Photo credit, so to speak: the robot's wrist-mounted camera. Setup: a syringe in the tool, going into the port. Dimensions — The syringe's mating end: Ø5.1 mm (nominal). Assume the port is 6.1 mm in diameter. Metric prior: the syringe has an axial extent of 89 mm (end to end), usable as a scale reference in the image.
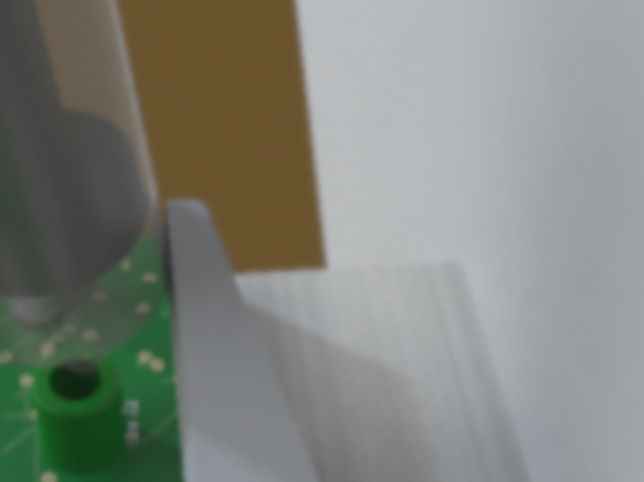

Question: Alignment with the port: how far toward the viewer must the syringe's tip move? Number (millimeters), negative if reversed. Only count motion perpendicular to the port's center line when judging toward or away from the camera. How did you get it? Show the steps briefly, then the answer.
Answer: Leading end at [84, 358], port at [75, 379]
Gap along the axis ≈ 3.3 mm
Pushed straight in, it lands at [86, 377]
Its miss has a component of 0.4 px away from the viewer
Scale that way ≈ 6.99 px/mm
Offset = 0.4 / 6.99 = 0.1 mm
So: 0.1

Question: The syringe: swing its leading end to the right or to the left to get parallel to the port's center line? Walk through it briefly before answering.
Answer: Leading end at [84, 358]
30 mm back along its center line: [26, 156]
If it were straight, that would be at [63, 150]
The difference has a component of 37.8 px to the left
At about 10.48 px/mm, that's 37.8 / 10.48 = 3.6 mm
Its back end leans asin(3.6 / 30) = 7° that way, so its leading end points to the right
So: Left

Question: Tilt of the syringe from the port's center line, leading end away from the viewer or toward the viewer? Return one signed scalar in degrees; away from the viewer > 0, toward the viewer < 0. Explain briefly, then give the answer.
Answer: If it were straight, the syringe would be seen about 41° from end-on
It's seen about 41° from end-on
Its back end leans 41 - 41 = 0°
So: 0
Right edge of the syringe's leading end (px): [102, 355]
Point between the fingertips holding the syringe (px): [52, 219]
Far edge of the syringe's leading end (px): [82, 344]
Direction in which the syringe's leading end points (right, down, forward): [0.21, 0.74, 0.65]
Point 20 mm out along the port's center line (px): [61, 251]
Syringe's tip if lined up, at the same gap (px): [73, 359]
